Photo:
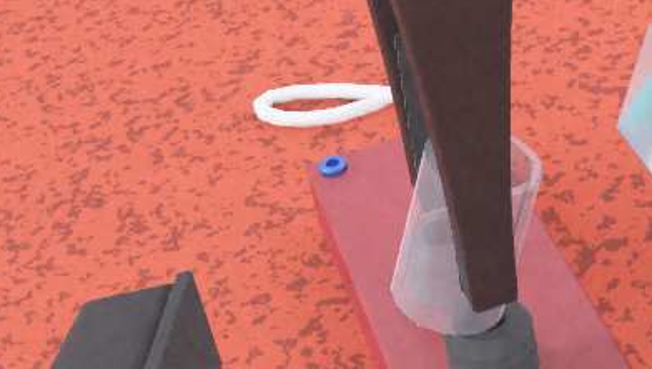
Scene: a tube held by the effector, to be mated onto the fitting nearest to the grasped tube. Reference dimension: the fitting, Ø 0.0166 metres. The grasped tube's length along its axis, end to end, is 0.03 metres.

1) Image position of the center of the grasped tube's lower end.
(447, 297)
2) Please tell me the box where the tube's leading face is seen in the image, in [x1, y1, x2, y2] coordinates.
[391, 260, 503, 336]
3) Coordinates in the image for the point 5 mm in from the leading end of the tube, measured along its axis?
(453, 275)
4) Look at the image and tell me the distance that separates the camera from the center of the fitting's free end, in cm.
29.1 cm
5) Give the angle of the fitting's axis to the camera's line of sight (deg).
48°
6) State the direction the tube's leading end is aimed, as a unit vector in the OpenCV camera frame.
[-0.23, 0.87, 0.44]
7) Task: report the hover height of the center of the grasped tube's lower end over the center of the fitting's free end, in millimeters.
7.5 mm
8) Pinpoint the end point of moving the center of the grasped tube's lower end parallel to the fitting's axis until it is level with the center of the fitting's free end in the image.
(453, 328)
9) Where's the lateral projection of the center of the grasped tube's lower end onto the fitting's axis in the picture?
(480, 284)
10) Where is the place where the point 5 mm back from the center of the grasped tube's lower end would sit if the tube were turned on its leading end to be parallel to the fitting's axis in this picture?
(443, 275)
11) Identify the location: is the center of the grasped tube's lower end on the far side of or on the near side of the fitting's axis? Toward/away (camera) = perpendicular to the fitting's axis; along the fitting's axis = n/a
Near side
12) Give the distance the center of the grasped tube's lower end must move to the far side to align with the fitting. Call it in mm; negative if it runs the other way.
1.6
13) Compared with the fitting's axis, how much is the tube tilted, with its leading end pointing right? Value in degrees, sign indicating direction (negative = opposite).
-21
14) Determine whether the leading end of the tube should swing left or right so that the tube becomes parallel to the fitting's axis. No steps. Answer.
Right
